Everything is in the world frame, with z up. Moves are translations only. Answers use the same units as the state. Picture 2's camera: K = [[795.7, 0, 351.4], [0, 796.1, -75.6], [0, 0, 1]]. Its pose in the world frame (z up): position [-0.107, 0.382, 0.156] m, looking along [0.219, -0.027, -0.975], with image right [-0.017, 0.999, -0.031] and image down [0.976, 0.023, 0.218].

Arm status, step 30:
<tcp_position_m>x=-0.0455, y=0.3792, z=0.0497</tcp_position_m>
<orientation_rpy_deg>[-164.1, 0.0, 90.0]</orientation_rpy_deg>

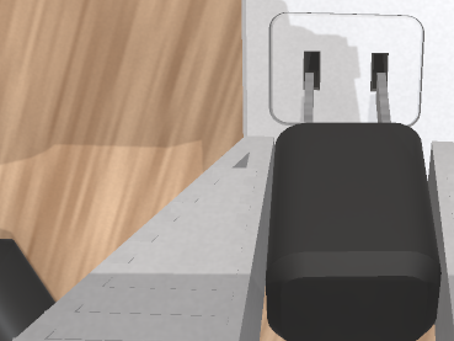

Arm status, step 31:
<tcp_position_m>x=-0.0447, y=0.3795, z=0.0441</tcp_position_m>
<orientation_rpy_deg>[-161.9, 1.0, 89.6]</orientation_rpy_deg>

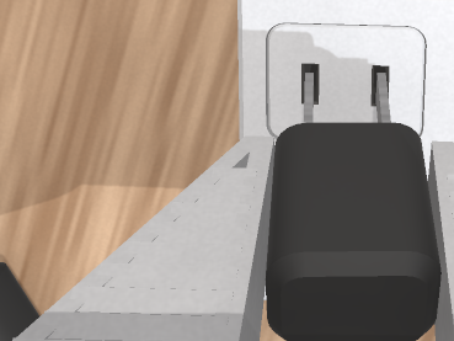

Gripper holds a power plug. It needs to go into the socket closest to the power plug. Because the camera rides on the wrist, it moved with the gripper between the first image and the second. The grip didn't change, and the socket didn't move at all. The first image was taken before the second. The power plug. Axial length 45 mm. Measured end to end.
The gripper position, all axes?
x=-0.0447, y=0.3795, z=0.0441
